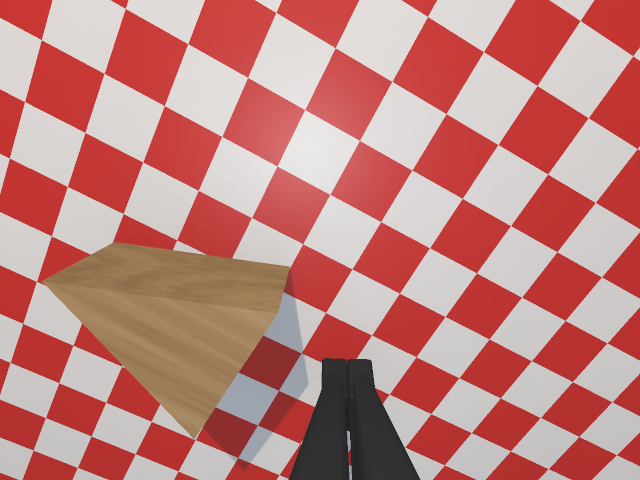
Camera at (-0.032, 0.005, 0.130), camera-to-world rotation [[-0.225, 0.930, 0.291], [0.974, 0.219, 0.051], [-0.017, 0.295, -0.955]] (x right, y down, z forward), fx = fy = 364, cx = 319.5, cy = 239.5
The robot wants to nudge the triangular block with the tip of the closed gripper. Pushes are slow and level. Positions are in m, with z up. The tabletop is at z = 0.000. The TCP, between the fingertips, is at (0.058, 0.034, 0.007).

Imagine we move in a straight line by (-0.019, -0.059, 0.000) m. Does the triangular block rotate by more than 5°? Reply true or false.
false

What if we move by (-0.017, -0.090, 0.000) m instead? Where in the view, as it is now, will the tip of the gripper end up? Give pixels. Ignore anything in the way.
(121, 290)

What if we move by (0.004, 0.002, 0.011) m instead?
(349, 403)

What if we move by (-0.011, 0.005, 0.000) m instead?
(365, 355)

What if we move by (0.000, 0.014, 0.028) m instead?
(391, 441)

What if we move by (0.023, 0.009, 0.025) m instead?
(359, 479)
